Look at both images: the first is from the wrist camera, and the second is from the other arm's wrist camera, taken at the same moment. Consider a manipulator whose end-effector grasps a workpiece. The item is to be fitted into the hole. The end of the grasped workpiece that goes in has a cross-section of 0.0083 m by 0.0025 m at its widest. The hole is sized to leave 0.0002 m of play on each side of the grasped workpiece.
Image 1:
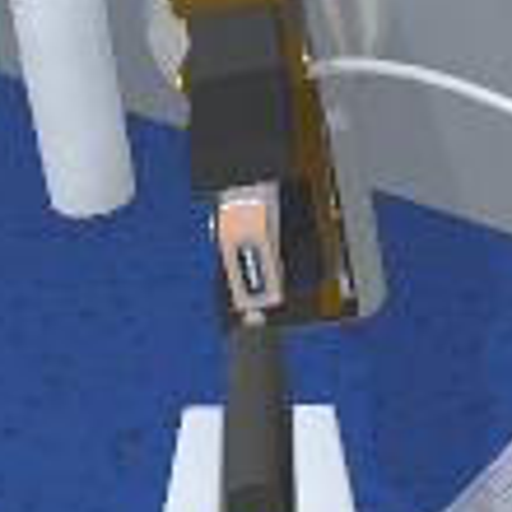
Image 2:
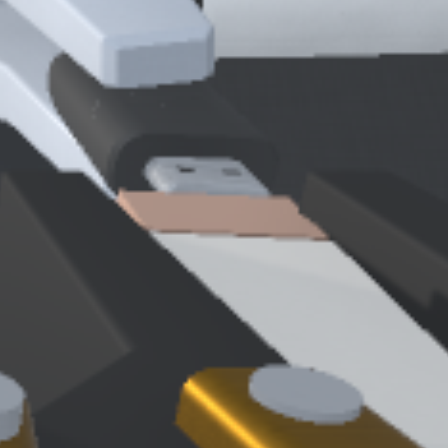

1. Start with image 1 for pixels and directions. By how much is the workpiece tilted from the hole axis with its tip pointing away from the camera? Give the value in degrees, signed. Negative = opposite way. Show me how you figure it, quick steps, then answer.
If it were straight, the workpiece would be seen about 36° from end-on
It's seen about 36° from end-on
Its rear end leans 36 - 36 = 0°
Answer: 0
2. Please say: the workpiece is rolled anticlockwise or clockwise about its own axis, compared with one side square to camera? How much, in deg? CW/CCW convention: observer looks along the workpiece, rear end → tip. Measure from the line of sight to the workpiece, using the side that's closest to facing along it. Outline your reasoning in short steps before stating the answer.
Across its tip, its midline runs from (249, 334) to (267, 331)
Square to the camera, that would run from (249, 333) to (267, 333)
So it's rolled about 10° anticlockwise
Answer: Anticlockwise, 10°
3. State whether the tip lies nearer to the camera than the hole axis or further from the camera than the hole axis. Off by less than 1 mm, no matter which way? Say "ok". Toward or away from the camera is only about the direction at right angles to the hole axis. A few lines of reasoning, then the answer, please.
Image 1: tip at (258, 333), hole at (250, 270)
Image 2: tip at (217, 198), hole at (195, 233)
Let g be the gap along the axis, d the offset away from image 1's camera, and s the offset to the right in image 1
s ≈ 1.0 mm
In image 1 it looks 8.4 mm out along the axis: 0.54 g + 0.84 d = 8.4
In image 2 it looks 1.4 mm out along the axis: 0.46 g - 0.47 d - 0.76 s = 1.4
Solving: g = 9.0 mm, d = 4.2 mm
Answer: Further
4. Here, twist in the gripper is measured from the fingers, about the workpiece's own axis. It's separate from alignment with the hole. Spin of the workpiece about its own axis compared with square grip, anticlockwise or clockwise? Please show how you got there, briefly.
Across its tip, its midline runs from (249, 334) to (267, 331)
Square in the fingers, that would run from (249, 333) to (267, 333)
So it's rolled about 9° anticlockwise
Answer: Anticlockwise
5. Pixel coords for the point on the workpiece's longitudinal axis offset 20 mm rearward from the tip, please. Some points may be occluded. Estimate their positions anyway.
(259, 428)
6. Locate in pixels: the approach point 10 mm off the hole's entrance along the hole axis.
(251, 311)
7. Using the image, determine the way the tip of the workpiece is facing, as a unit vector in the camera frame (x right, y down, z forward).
[-0.01, -0.59, 0.81]
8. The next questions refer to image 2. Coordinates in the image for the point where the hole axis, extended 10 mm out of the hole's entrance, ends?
(160, 189)
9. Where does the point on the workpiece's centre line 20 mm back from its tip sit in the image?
(154, 126)
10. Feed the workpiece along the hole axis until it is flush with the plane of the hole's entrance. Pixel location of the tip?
(254, 239)
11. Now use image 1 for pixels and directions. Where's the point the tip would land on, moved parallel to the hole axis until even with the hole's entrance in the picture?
(258, 295)
